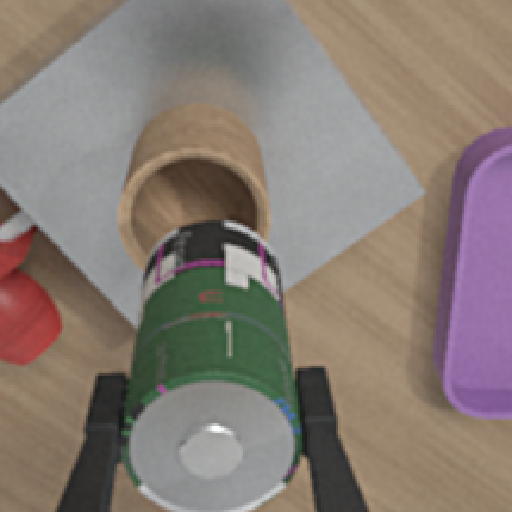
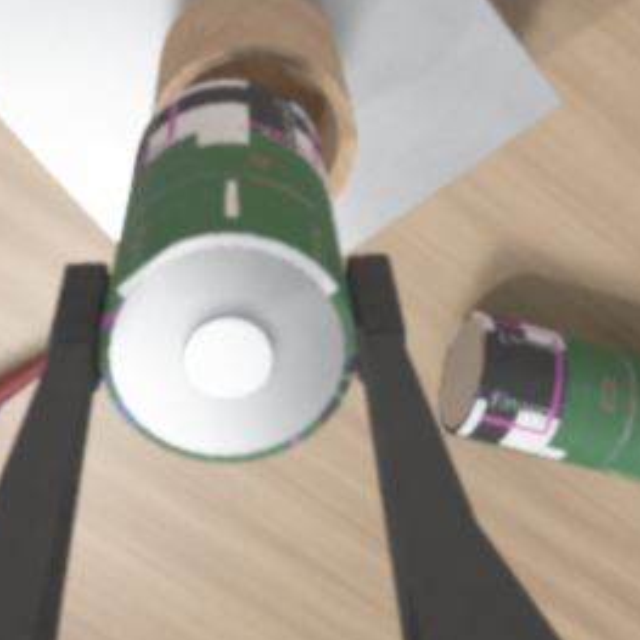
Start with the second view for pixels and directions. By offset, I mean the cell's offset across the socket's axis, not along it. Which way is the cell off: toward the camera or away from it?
Toward the camera, 5.6 mm.
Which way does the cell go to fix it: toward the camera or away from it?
Away from the camera, 5.6 mm.
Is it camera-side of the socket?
Yes.
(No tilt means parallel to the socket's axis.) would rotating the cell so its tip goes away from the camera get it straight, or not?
no
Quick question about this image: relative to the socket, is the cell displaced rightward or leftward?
It's displaced leftward.
